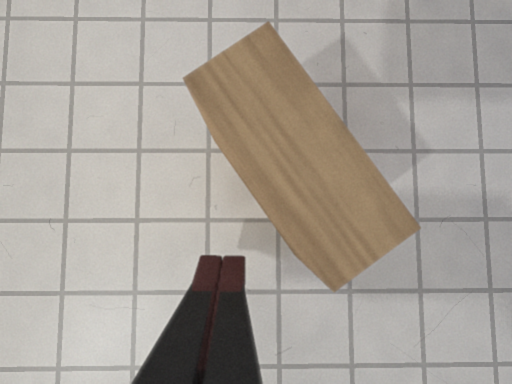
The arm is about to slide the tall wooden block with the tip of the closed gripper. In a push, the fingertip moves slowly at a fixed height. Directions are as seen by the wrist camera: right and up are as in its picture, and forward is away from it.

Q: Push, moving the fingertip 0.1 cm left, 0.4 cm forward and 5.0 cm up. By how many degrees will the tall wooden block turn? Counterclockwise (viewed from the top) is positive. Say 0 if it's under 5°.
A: -17
